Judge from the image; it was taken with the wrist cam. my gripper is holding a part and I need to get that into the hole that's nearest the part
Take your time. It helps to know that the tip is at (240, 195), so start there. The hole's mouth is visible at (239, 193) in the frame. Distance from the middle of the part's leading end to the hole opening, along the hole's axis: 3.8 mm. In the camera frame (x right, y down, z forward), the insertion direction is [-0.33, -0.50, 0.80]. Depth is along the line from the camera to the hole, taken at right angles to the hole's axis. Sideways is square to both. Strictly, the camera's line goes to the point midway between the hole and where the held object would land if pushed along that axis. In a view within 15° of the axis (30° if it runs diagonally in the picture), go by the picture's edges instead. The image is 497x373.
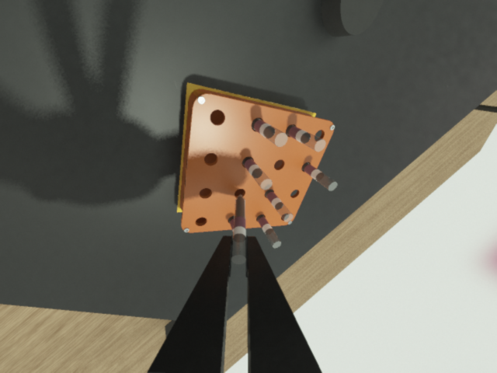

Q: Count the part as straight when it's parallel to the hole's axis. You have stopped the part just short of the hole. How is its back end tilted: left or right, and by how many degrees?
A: Left, 17°
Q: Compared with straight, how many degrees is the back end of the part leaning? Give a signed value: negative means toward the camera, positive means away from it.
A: -9°
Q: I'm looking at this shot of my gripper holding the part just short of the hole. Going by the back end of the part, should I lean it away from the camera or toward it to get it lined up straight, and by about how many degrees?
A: Away from the camera, 9°
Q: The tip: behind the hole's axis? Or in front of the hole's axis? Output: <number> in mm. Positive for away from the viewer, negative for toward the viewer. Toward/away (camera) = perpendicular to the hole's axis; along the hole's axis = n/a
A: -1
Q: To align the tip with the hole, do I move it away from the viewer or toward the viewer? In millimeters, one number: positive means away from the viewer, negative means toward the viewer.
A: +1
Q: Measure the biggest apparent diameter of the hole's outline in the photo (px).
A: 12 px
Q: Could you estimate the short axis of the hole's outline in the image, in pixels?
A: 9 px
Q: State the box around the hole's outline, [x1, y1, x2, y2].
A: [234, 188, 245, 198]
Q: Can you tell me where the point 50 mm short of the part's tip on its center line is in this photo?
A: (239, 233)
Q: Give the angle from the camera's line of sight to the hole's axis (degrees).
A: 40°
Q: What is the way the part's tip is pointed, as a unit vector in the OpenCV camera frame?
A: [0.00, -0.51, 0.86]
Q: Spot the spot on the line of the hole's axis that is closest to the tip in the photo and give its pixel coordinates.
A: (241, 195)
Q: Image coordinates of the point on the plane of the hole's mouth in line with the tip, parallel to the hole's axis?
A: (239, 193)
